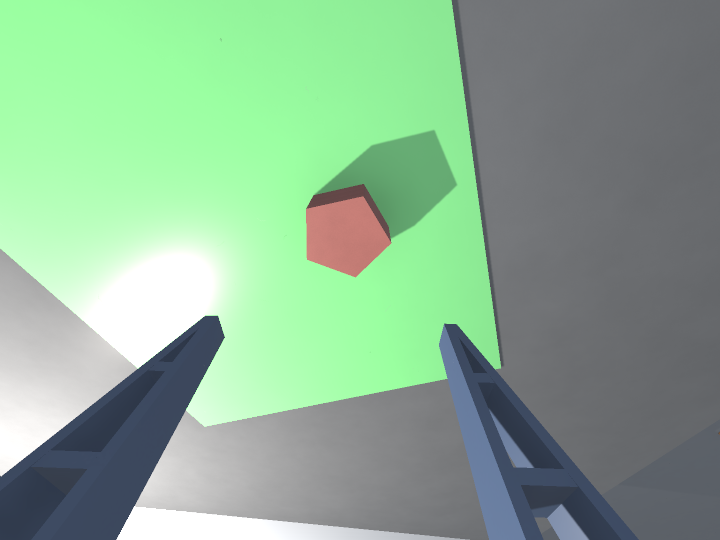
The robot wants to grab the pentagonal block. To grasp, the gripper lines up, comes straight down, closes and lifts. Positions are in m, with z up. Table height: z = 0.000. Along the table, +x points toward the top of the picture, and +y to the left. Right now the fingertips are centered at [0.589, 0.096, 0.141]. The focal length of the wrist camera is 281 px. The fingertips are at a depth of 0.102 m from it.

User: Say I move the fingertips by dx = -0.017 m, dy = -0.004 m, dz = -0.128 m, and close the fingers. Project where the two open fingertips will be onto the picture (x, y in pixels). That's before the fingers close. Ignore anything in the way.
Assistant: [303, 228] and [405, 231]

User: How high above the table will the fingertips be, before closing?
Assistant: 0.013 m

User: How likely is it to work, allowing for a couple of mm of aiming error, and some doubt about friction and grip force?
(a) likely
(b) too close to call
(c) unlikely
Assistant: a
